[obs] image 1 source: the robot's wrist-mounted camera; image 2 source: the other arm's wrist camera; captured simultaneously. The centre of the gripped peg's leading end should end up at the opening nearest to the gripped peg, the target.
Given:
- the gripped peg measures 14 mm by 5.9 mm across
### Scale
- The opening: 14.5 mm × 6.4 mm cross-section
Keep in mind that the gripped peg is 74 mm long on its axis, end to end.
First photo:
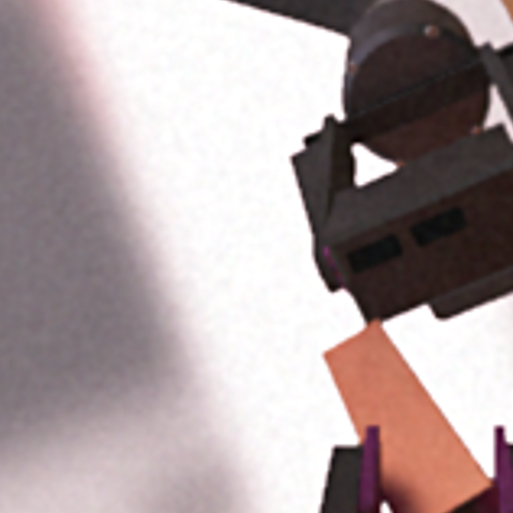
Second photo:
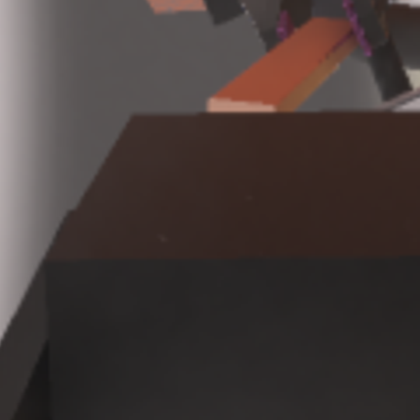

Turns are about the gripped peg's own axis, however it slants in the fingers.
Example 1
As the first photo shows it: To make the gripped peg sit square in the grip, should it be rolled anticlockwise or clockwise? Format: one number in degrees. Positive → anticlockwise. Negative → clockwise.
-25

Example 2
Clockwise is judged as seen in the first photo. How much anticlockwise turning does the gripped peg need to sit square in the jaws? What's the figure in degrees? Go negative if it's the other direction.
-25

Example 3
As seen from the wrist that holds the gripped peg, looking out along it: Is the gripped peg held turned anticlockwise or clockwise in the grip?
Anticlockwise
